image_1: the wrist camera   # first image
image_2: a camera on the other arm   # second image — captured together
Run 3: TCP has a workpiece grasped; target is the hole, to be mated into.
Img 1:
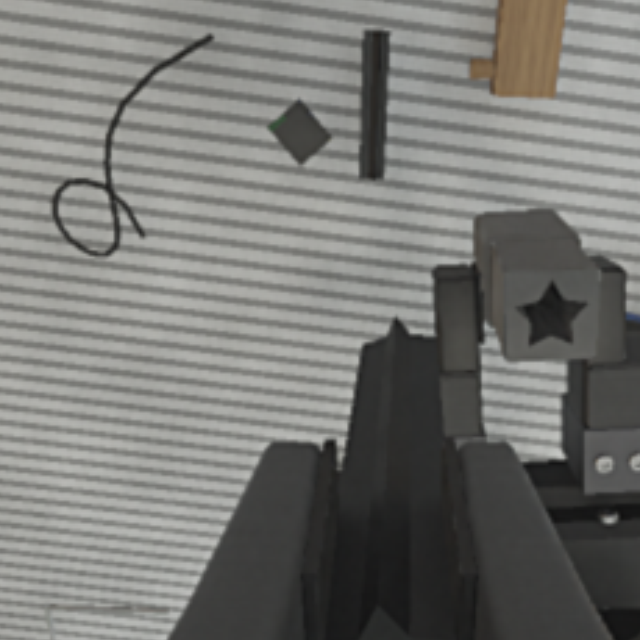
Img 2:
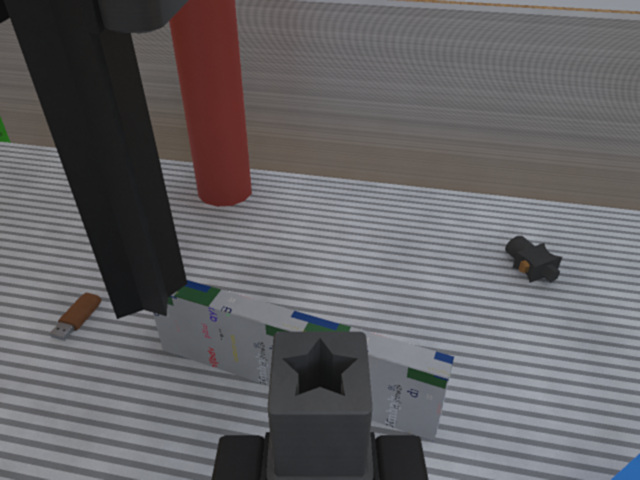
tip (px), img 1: (400, 351)
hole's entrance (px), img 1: (551, 316)
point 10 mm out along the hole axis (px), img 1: (562, 335)
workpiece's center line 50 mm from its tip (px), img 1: (393, 537)
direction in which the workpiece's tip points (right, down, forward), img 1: [0.03, -0.39, 0.92]
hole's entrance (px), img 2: (319, 368)
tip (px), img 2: (147, 294)
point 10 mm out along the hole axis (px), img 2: (319, 332)
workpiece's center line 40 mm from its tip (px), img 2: (81, 67)
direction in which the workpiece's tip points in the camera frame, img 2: [0.02, 0.78, 0.62]
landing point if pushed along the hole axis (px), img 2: (165, 360)
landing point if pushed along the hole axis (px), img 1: (400, 315)

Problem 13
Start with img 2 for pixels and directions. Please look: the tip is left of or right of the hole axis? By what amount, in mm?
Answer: left, 29 mm

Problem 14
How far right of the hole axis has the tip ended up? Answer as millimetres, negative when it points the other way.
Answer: -29

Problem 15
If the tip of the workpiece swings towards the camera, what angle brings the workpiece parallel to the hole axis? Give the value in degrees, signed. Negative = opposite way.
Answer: 0

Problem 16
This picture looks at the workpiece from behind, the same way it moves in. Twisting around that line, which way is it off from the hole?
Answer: Counterclockwise.

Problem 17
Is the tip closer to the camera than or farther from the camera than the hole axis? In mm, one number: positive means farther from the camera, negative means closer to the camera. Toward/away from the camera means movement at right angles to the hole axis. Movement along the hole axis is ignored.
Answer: 8

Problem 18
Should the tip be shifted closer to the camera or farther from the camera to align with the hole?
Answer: closer
